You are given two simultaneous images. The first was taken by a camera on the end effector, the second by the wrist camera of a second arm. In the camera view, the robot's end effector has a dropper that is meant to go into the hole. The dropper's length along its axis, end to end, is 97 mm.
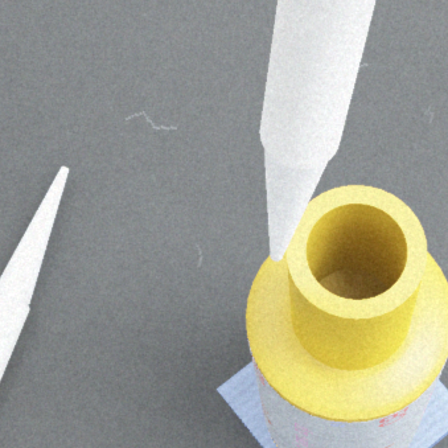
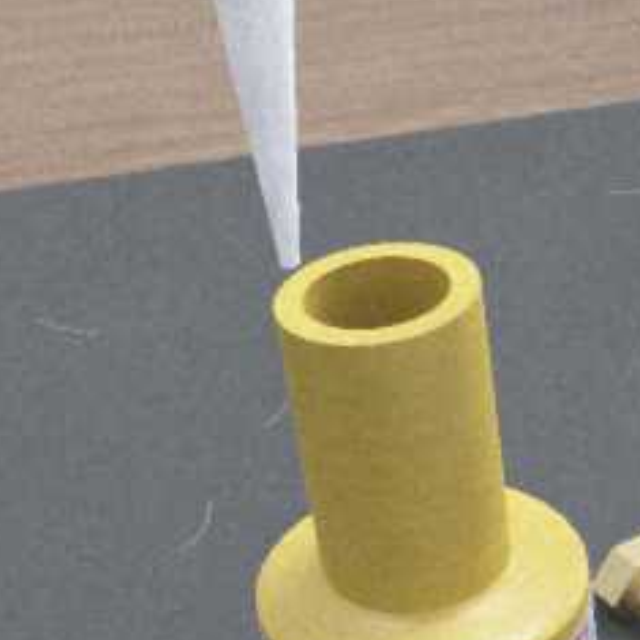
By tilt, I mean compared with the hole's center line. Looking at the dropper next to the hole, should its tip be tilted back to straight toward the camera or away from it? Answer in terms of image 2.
Its tip should be tilted back away from the camera.
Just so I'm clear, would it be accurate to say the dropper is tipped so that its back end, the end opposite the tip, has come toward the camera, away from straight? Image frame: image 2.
No
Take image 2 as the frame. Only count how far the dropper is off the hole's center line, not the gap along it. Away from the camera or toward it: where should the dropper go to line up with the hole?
Away from it
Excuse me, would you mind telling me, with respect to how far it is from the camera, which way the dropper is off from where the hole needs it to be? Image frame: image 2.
Too near the camera
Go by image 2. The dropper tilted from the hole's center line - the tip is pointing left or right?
left
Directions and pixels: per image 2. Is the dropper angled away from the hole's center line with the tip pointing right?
no
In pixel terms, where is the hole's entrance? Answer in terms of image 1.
(356, 251)
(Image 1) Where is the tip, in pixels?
(276, 255)
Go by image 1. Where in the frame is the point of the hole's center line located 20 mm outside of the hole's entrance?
(360, 209)
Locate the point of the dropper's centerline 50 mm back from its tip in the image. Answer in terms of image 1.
(310, 82)
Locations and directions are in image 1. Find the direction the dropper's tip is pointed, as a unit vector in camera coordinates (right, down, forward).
[-0.14, 0.39, 0.91]
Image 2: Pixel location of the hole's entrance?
(376, 291)
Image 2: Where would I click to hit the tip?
(290, 265)
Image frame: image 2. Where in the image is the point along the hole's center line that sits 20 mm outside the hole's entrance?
(352, 132)
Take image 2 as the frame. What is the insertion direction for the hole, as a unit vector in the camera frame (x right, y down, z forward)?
[0.18, 0.85, 0.49]
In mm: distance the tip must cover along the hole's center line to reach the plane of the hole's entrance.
10.7 mm
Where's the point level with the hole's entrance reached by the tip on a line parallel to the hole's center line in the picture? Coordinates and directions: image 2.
(305, 350)
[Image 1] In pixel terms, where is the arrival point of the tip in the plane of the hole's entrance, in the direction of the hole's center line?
(278, 275)
